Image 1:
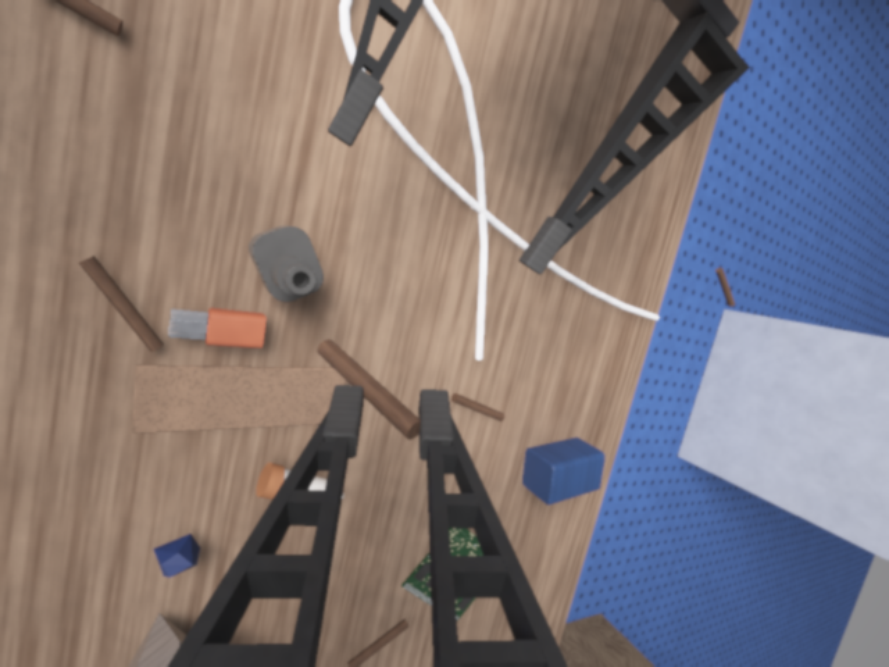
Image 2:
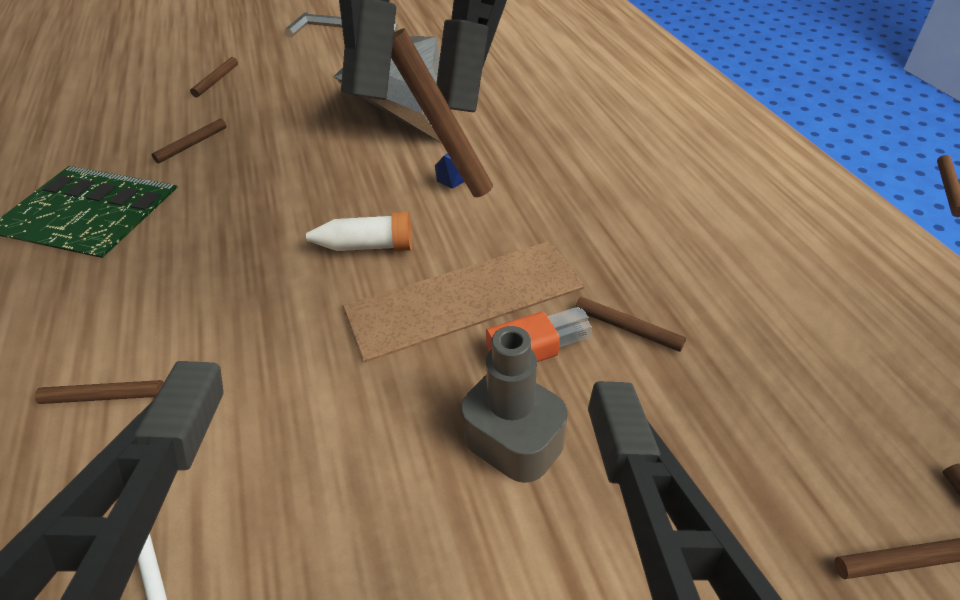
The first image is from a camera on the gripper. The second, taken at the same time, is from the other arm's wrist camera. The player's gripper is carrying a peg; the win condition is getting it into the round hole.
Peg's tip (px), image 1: (325, 347)
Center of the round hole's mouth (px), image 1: (301, 280)
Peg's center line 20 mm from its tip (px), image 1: (361, 380)
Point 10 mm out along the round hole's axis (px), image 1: (306, 283)
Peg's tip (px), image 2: (482, 190)
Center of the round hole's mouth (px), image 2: (511, 339)
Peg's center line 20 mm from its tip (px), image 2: (446, 127)
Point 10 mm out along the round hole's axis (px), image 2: (511, 317)
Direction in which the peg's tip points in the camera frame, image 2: [0.45, 0.70, 0.55]
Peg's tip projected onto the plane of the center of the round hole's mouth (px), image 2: (487, 304)
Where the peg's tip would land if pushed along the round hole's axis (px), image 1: (298, 320)

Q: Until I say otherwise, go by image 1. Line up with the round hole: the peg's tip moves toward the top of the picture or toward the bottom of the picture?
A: Up

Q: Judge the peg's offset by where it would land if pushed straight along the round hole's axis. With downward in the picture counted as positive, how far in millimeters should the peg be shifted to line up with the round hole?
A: -16.6 mm

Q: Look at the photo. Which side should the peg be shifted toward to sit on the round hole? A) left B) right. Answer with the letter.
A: B

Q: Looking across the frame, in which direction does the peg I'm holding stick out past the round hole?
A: To the left.

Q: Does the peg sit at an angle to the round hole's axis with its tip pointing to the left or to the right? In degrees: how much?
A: Left, 17°

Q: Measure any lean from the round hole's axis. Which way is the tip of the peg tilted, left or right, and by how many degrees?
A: Left, 17 degrees

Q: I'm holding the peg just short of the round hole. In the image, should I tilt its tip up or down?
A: Down

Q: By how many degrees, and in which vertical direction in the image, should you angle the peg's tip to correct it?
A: 19° down

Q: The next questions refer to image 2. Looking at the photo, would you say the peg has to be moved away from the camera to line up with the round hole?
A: No

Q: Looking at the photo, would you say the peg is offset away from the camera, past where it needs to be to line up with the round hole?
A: Yes
